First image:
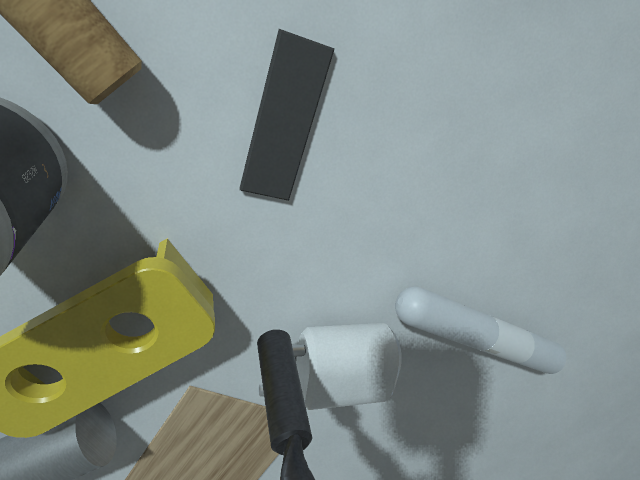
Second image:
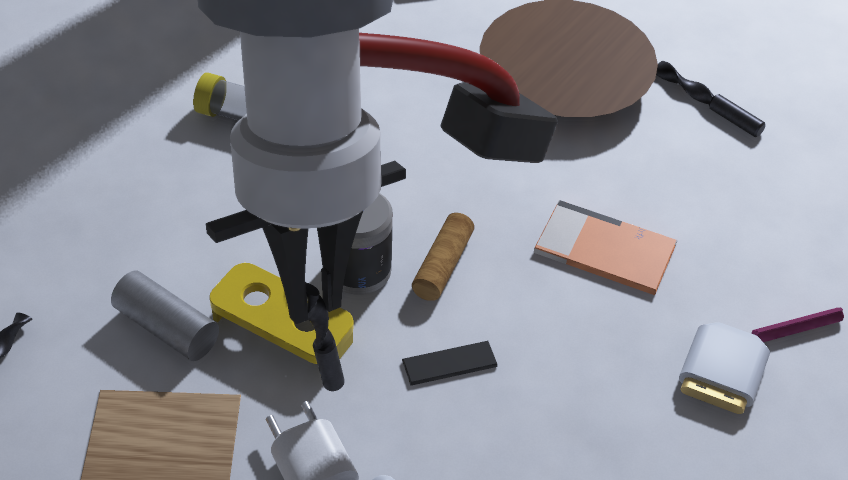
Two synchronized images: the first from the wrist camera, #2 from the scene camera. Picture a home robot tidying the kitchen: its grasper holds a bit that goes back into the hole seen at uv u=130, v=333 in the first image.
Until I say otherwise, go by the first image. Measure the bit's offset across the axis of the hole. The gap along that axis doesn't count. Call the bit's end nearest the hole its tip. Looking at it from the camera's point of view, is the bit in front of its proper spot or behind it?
behind
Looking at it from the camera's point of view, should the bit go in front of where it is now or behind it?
front
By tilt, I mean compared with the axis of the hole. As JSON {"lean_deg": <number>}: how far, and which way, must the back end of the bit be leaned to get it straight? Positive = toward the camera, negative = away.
{"lean_deg": 7.4}
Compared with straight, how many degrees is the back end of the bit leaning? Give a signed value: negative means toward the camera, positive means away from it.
+7.4°
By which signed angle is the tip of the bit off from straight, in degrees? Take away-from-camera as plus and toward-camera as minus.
-7.4°
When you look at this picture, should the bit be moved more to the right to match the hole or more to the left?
left
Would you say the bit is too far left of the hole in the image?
No
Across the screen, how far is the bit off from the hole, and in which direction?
43 mm to the right
